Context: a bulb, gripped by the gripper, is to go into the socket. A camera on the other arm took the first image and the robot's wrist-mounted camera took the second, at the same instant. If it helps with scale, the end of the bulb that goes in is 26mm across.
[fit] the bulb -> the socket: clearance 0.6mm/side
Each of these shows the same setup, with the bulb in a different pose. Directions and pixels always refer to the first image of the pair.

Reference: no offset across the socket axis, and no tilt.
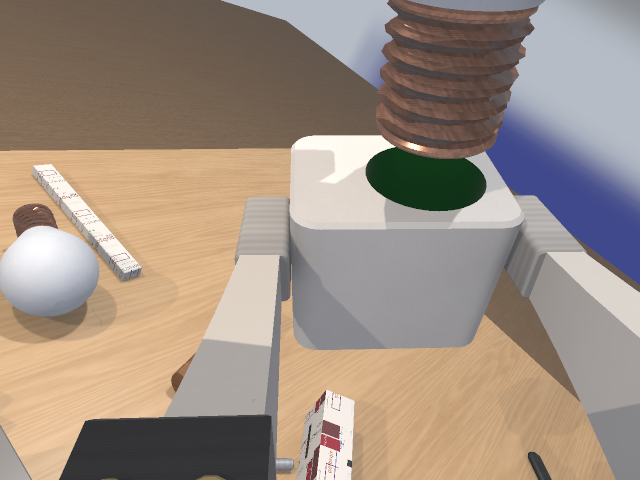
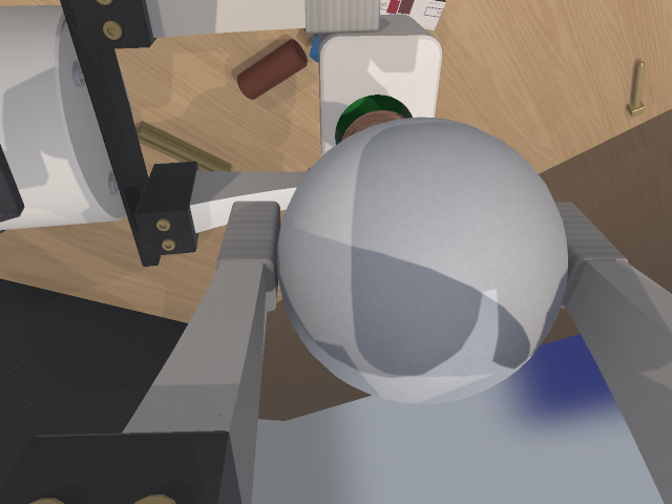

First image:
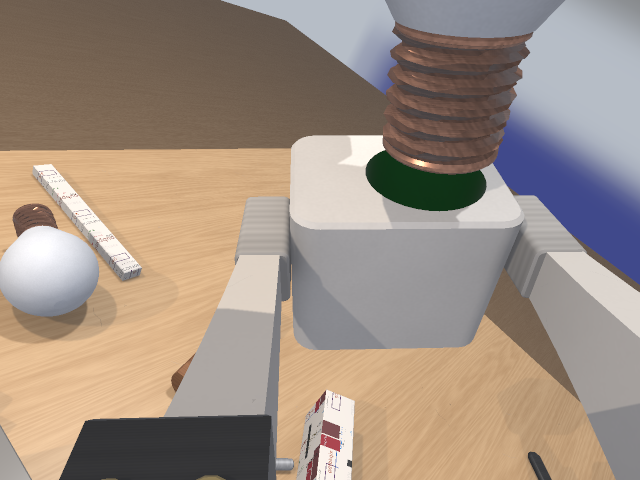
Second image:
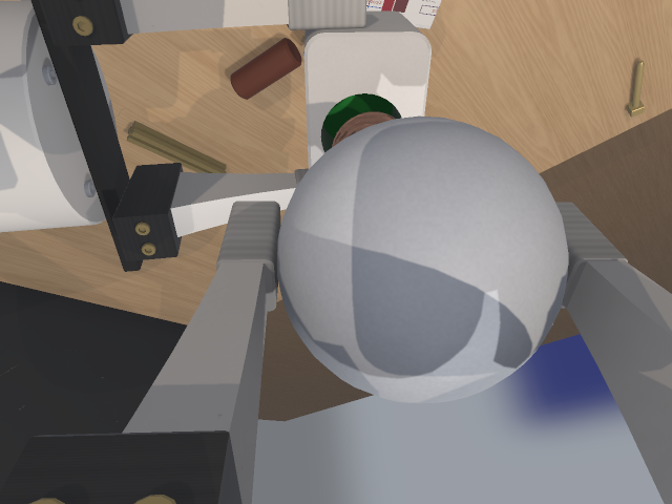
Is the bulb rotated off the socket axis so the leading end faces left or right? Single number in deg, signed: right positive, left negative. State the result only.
+1

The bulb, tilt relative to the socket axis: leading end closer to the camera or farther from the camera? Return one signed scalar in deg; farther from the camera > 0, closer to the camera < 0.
-2
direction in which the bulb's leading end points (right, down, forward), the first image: [-0.01, 0.78, 0.62]
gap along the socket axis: 5.9 mm

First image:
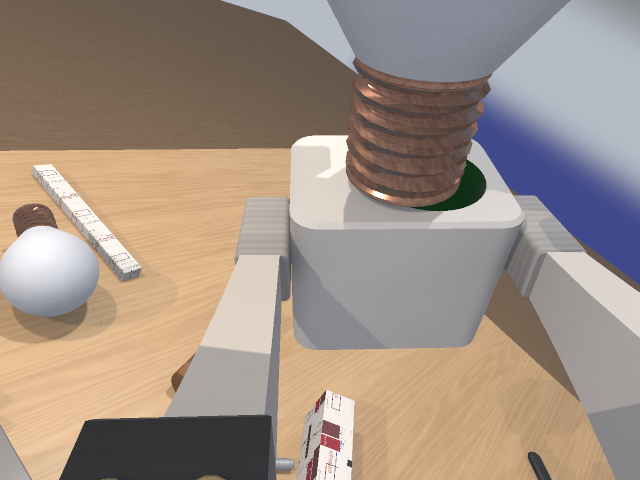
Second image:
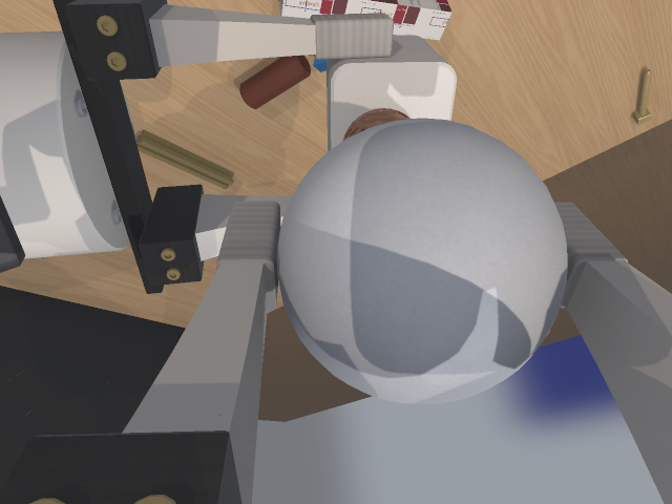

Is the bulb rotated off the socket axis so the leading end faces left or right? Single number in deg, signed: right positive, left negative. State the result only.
-1

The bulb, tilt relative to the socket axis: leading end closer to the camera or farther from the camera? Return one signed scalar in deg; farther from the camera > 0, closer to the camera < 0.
0
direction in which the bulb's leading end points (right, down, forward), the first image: [-0.03, 0.75, 0.67]
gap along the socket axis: 1.5 mm

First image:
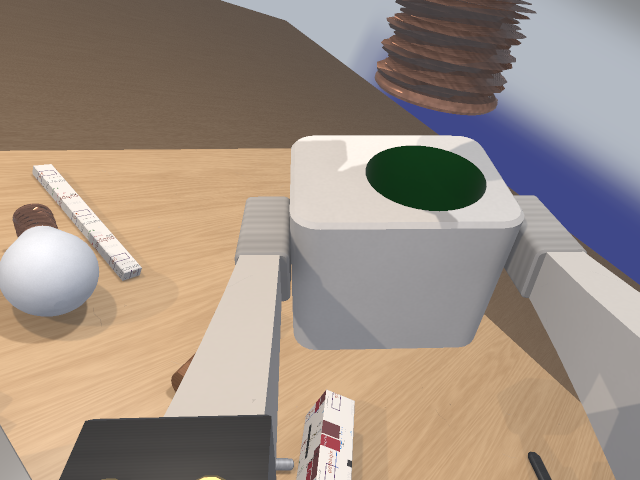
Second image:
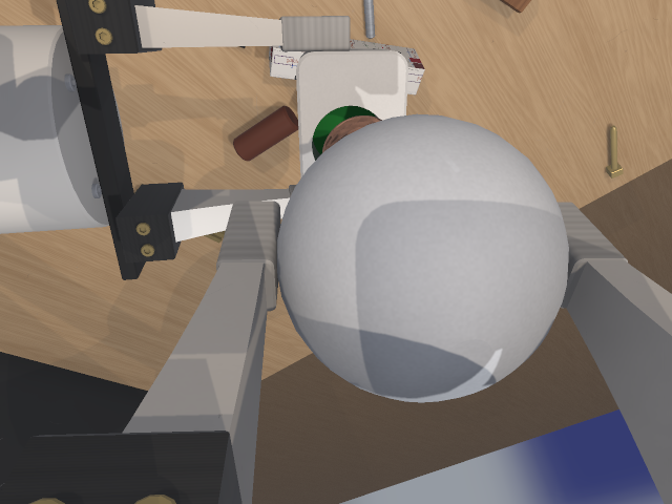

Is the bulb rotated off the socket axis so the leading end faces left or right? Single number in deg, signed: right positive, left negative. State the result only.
-6

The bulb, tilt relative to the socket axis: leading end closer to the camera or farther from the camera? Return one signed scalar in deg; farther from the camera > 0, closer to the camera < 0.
-8
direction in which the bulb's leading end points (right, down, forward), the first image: [-0.16, 0.80, 0.57]
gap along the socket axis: 18.3 mm
